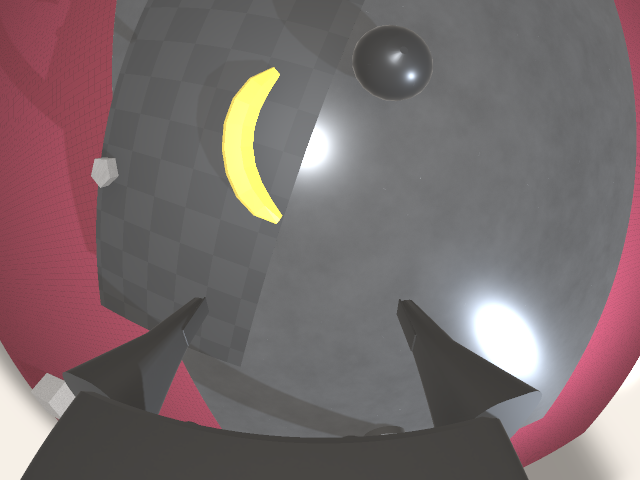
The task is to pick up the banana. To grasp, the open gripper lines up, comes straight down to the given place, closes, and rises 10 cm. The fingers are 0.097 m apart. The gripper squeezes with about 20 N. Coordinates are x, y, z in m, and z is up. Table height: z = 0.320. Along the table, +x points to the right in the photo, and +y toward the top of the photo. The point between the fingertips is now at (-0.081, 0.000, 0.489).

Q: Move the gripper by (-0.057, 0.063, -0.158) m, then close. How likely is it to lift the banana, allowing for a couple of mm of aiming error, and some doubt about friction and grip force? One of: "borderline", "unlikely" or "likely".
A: likely

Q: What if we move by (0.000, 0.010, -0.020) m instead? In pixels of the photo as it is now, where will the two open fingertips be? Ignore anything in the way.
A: (217, 271) and (391, 271)

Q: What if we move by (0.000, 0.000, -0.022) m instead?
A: (220, 285) and (388, 286)

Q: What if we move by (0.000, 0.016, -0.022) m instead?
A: (216, 259) and (391, 259)

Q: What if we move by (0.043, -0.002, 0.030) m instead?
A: (282, 352) and (497, 337)
